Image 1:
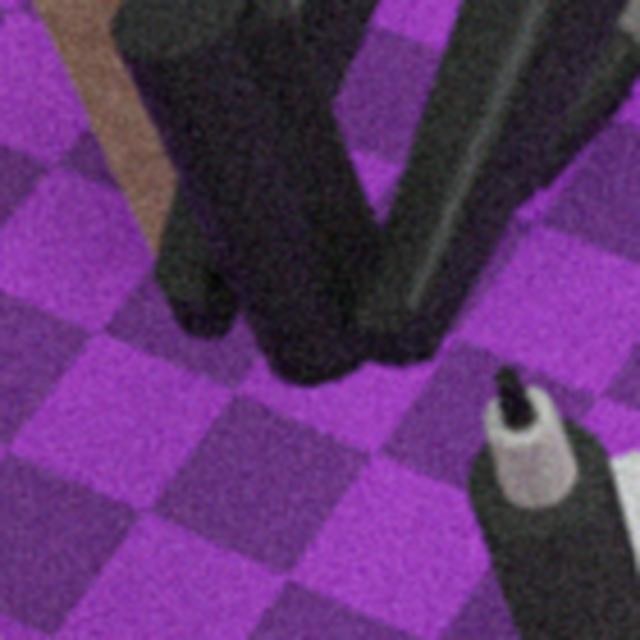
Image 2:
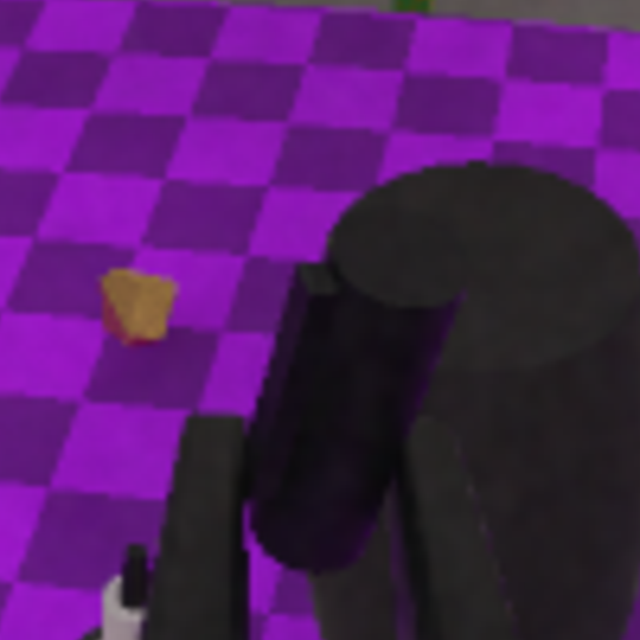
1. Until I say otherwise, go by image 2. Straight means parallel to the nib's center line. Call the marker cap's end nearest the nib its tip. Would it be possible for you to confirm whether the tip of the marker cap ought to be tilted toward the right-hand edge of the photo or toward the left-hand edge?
It ought to be tilted toward the right-hand edge.
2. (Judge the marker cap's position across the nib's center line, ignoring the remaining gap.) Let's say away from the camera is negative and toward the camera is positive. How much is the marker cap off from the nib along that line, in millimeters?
-1.7 mm
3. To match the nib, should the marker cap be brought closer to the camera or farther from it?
Closer
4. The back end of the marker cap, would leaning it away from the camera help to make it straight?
Yes
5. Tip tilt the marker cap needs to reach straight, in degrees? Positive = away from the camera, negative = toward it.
-8°
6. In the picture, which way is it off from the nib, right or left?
right
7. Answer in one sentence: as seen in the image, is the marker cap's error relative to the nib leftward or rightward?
Its error is rightward.
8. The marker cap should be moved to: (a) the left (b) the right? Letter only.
a
